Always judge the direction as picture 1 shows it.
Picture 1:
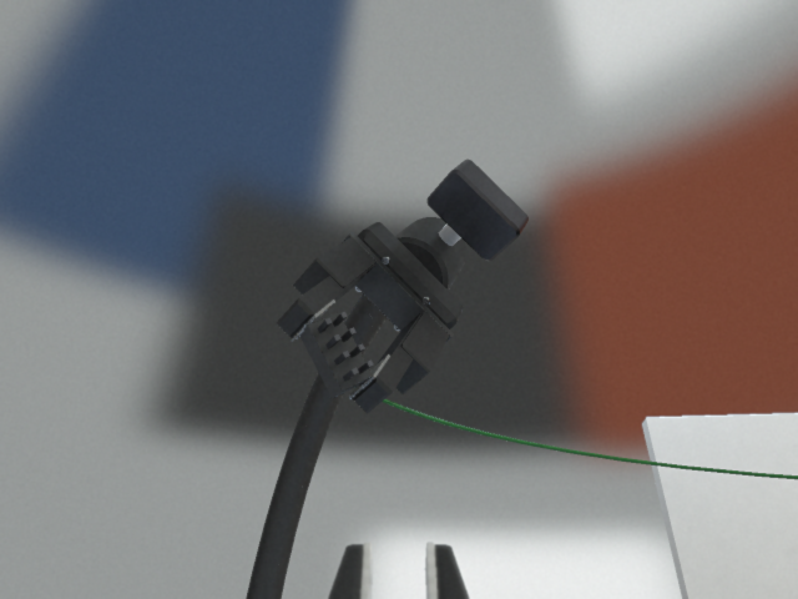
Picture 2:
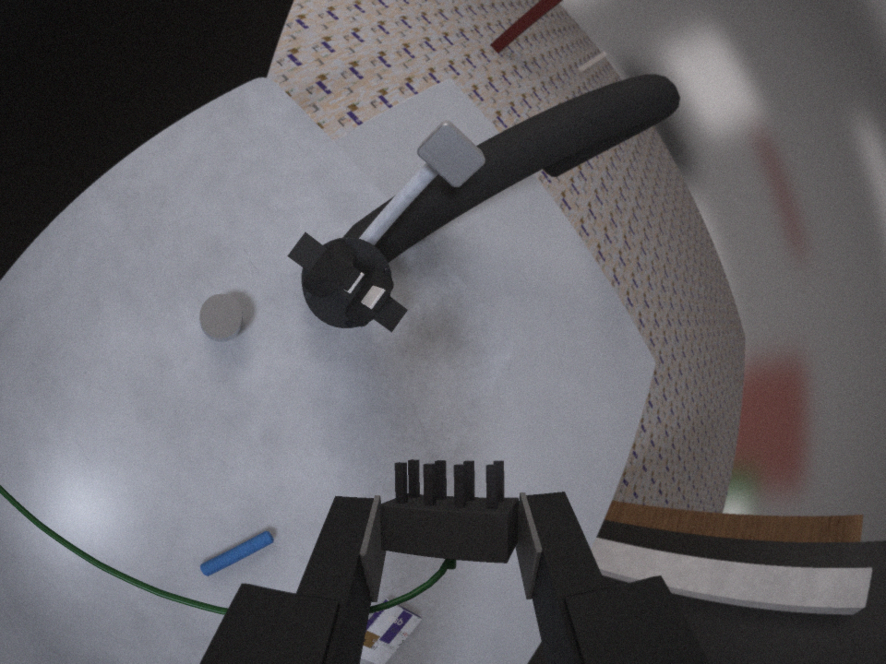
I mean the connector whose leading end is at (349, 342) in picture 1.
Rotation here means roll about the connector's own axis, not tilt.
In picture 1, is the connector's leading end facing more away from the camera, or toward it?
Toward
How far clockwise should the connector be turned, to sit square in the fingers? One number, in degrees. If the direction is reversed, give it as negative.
-19.1
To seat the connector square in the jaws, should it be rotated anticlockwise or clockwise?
Anticlockwise
